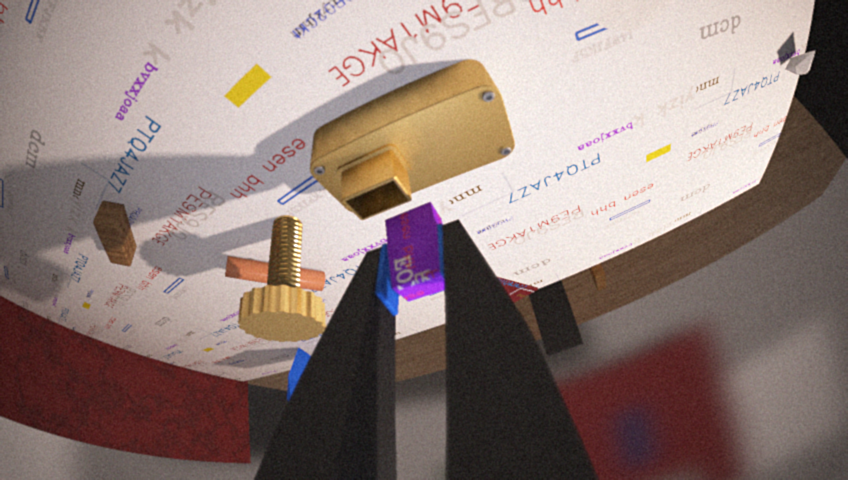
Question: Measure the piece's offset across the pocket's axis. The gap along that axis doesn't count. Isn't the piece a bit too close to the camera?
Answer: No
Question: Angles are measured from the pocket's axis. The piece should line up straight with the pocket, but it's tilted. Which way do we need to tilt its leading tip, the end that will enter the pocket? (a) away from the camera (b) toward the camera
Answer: b
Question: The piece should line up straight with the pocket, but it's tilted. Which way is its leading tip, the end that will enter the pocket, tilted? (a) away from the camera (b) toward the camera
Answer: a
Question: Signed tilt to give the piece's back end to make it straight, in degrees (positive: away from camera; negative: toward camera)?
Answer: +3°
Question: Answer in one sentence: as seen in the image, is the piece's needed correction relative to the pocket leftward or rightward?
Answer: Its needed correction is leftward.
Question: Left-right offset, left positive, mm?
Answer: -13.9 mm
